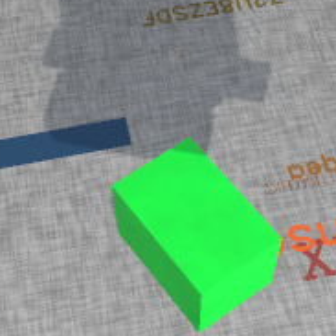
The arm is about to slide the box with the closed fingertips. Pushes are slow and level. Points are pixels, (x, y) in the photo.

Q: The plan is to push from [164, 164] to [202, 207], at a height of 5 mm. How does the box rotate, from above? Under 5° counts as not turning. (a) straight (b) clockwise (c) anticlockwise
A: b
